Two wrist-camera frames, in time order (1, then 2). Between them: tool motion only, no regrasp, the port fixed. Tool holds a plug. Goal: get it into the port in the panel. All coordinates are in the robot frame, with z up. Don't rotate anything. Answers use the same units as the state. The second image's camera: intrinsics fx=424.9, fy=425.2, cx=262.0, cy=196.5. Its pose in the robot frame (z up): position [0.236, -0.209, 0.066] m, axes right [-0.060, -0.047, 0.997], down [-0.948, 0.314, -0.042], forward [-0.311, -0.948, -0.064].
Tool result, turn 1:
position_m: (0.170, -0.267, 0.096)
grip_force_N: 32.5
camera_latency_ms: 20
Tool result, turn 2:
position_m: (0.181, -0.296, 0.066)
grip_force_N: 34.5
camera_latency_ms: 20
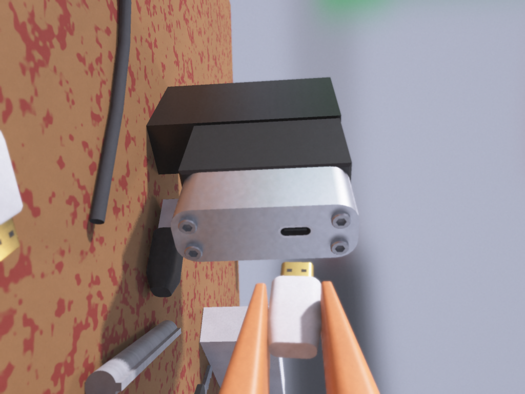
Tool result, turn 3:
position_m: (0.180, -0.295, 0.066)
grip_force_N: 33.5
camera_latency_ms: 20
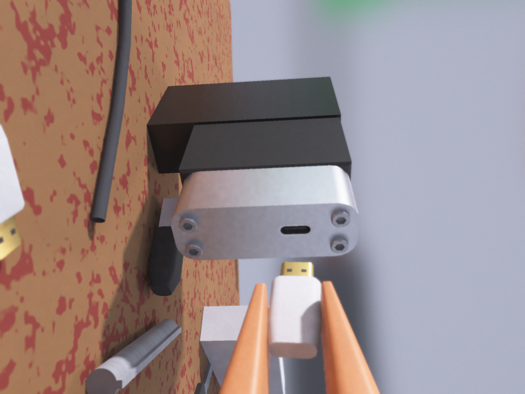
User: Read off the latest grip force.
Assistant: 33.5 N
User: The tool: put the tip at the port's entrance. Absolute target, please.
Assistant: (0.183, -0.312, 0.066)
